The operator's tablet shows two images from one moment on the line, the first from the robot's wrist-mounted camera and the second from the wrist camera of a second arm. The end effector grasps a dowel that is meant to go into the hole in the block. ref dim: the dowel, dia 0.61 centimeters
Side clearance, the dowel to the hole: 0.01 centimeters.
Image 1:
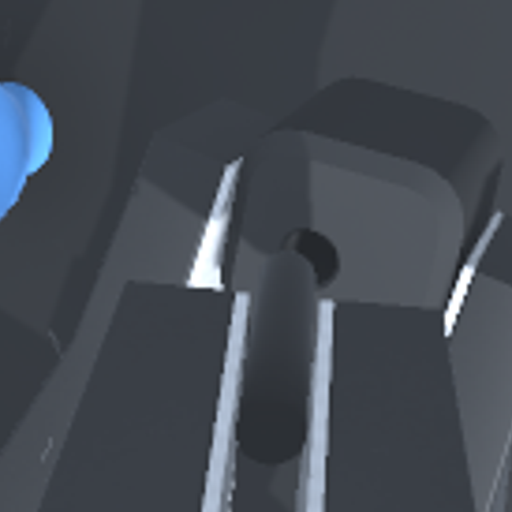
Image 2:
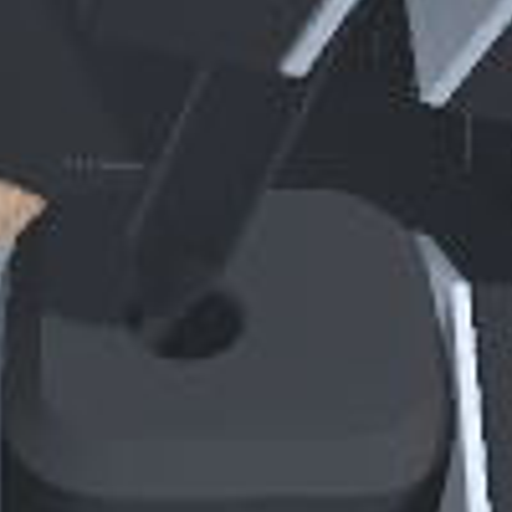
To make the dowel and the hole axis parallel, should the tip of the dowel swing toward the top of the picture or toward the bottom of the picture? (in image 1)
down
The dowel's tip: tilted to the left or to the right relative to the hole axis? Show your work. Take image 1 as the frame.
Tip at [288, 263]
30 mm back along its center line: [274, 402]
If it were straight, that would be at [179, 384]
The difference has a component of 89.9 px to the right
At about 10.72 px/mm, that's 89.9 / 10.72 = 8.4 mm
Its tail end leans asin(8.4 / 30) = 16° that way, so its tip points to the left
So: left
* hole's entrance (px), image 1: [308, 259]
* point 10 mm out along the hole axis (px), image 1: [279, 293]
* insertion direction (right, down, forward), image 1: [0.25, -0.18, 0.95]
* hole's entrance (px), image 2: [184, 314]
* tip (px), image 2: [156, 298]
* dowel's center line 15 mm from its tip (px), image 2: [247, 103]
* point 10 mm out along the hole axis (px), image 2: [195, 186]
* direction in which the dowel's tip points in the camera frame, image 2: [-0.37, 0.80, 0.47]
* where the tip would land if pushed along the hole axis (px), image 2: [155, 319]
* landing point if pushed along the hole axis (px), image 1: [293, 257]
